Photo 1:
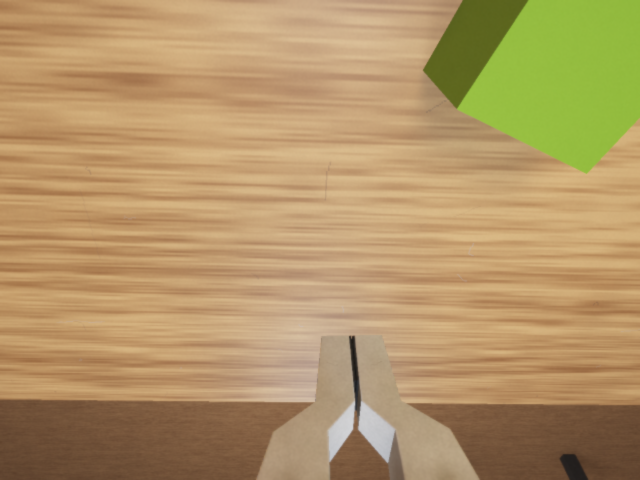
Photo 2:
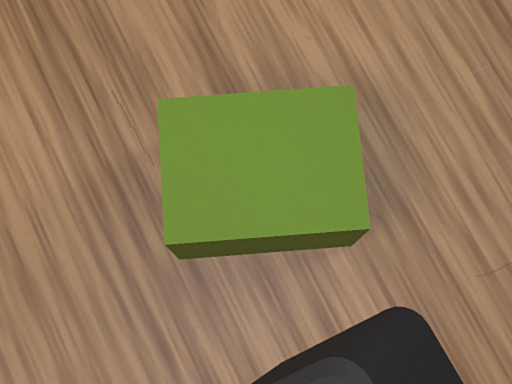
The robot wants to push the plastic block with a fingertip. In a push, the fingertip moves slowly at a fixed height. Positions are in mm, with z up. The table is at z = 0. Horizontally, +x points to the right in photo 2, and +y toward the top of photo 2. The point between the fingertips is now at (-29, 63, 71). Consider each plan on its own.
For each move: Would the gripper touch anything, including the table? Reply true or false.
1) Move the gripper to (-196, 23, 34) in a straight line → false
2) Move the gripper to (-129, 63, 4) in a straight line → true
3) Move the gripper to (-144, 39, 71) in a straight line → false
